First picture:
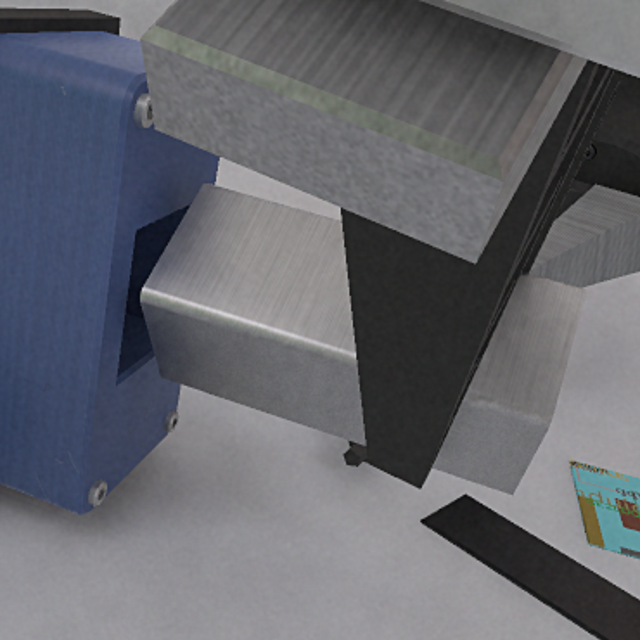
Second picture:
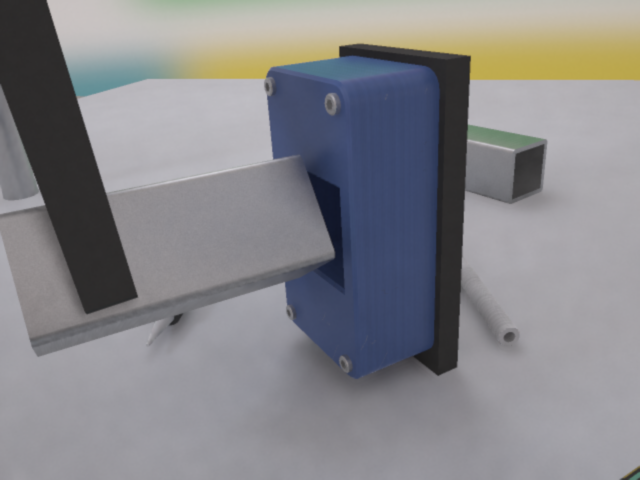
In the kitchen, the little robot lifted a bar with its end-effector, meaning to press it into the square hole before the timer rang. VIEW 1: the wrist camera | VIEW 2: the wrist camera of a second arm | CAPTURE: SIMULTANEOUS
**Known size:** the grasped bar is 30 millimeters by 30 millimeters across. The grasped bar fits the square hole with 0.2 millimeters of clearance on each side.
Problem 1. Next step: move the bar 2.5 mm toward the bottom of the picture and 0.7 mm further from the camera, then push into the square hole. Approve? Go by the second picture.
Not yet. Twist the bar 34.5 deg clockwise, as seen from its tail end. Then make that move, and guide it straight in.
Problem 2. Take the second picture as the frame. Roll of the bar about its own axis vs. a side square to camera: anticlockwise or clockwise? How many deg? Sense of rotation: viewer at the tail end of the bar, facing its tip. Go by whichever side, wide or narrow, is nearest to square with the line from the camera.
10.5 deg anticlockwise
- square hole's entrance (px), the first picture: [162, 288]
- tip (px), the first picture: [183, 283]
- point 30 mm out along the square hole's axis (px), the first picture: [299, 333]
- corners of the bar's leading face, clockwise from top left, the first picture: [206, 177], [219, 274], [162, 382], [138, 295]
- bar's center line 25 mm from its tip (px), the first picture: [300, 319]
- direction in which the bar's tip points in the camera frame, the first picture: [-0.93, -0.31, 0.20]
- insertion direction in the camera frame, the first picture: [-0.93, -0.32, 0.19]
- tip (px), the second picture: [298, 219]
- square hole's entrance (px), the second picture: [313, 224]
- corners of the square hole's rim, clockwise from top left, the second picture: [285, 163], [338, 189], [343, 291], [293, 253]
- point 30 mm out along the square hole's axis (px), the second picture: [216, 251]
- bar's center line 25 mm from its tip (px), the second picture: [216, 240]
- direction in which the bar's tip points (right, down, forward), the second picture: [0.87, -0.24, 0.44]
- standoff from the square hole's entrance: 4.5 mm
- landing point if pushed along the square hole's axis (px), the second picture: [312, 216]
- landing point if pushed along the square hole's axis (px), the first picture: [163, 277]
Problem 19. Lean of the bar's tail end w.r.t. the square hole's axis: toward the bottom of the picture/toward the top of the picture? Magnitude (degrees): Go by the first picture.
0.7 deg up
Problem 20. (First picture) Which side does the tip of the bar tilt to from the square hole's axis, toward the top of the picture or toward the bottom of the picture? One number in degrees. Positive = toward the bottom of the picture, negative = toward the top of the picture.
0.7
